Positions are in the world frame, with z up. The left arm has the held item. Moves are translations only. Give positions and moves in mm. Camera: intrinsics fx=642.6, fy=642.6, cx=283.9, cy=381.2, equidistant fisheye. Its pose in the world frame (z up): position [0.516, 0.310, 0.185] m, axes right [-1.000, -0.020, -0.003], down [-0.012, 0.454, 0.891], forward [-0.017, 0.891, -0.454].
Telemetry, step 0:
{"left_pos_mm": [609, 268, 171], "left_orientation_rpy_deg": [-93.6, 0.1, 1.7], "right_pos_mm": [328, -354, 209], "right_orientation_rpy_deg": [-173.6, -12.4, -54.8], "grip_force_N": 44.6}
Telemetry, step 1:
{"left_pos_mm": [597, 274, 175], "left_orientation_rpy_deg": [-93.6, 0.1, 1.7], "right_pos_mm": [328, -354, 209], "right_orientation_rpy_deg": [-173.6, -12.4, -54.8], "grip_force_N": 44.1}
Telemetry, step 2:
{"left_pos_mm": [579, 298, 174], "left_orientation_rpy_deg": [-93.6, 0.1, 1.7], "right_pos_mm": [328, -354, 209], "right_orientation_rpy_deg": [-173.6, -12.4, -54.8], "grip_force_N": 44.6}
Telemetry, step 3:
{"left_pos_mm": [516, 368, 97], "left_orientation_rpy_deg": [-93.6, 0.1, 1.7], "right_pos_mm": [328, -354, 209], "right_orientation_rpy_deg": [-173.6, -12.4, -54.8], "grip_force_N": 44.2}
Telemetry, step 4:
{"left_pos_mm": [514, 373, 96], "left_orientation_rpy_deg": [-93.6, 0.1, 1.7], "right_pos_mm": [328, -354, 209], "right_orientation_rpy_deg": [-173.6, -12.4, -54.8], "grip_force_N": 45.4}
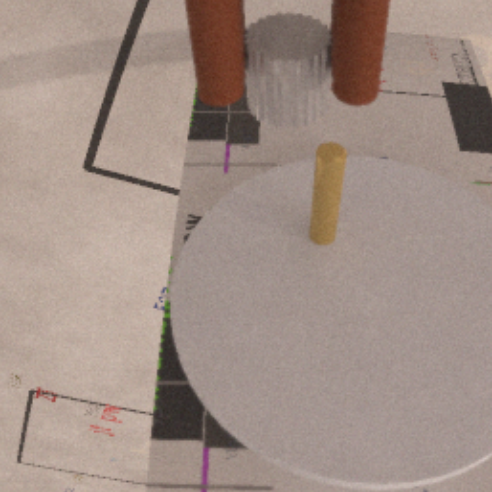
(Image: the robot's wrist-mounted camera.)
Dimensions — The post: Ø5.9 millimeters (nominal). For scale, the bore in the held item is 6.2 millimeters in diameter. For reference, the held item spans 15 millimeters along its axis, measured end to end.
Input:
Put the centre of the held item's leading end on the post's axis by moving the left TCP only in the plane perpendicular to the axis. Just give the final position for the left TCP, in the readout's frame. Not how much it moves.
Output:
[505, 373, 95]
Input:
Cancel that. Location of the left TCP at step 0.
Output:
[609, 268, 171]
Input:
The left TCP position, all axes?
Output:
[514, 373, 96]
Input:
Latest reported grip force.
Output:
45.4 N
